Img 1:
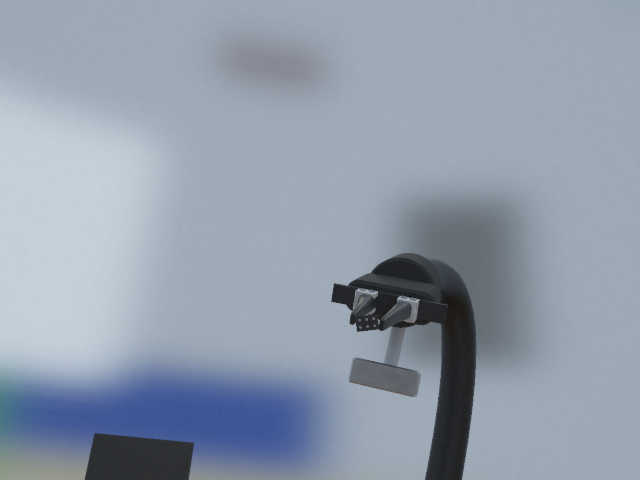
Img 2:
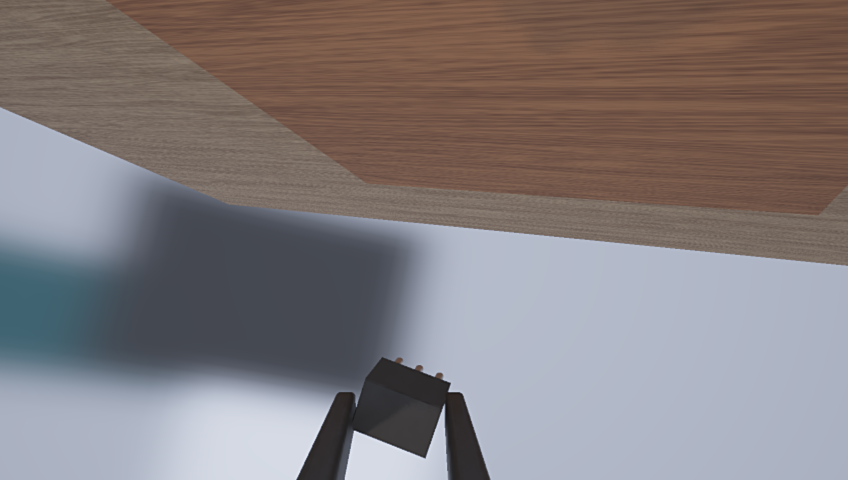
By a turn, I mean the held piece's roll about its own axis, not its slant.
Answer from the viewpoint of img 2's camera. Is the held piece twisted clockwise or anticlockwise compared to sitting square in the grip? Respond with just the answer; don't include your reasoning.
clockwise
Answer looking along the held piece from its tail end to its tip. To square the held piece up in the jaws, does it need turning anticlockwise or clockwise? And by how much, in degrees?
anticlockwise, 18°
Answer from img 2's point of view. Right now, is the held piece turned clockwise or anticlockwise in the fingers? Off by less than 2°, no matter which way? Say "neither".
clockwise
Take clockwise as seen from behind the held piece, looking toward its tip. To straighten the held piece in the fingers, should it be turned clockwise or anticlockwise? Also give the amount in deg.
anticlockwise, 18°
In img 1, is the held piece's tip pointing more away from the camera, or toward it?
toward
